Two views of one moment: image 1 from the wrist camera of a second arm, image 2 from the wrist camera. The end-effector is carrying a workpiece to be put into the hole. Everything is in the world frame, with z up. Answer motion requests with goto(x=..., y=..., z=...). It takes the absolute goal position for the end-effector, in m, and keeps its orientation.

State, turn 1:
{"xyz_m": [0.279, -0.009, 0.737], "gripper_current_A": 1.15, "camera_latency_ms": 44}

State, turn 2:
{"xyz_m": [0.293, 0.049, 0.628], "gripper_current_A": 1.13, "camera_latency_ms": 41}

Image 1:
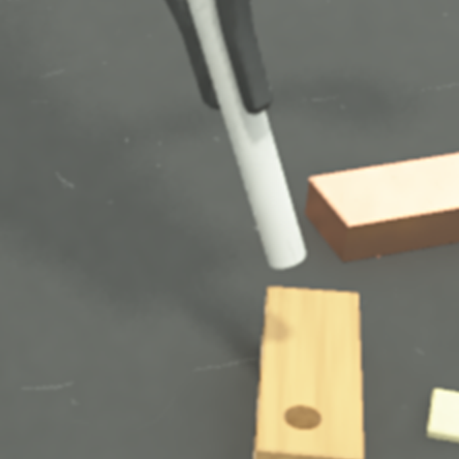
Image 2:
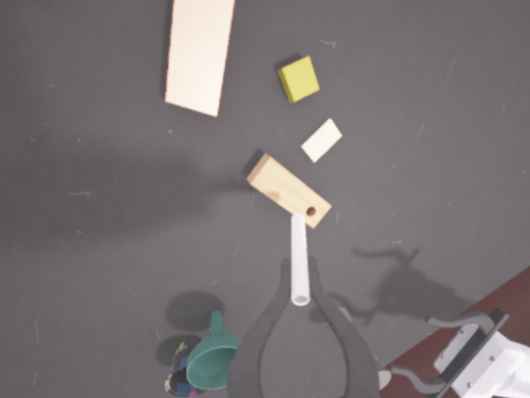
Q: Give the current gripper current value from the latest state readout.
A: 1.13 A
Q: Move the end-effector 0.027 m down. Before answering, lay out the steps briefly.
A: Now at [0.293, 0.049, 0.628]
Move by [0.000, 0.000, -0.027]
x: 0.293 + 0.000 = 0.293
y: 0.049 + 0.000 = 0.049
z: 0.628 - 0.027 = 0.601
Final answer: goto(x=0.293, y=0.049, z=0.601)
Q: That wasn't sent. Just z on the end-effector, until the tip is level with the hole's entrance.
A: goto(x=0.293, y=0.049, z=0.597)
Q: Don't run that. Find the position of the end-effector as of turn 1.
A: [0.279, -0.009, 0.737]
